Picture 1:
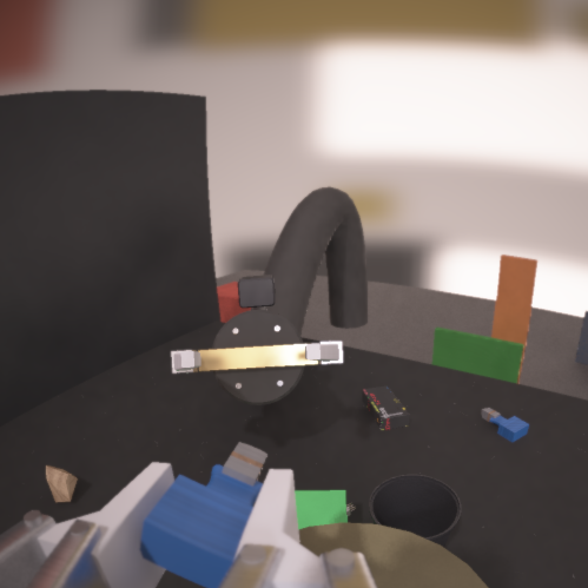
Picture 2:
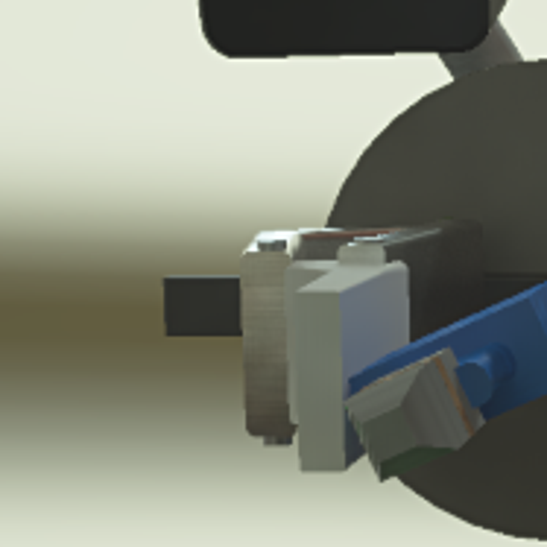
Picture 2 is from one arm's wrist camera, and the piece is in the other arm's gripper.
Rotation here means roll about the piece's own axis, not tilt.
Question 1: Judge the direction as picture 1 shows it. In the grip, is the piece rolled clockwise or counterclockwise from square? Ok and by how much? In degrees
Clockwise, 24°
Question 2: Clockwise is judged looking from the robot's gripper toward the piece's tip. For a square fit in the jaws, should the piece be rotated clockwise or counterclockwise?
Counterclockwise
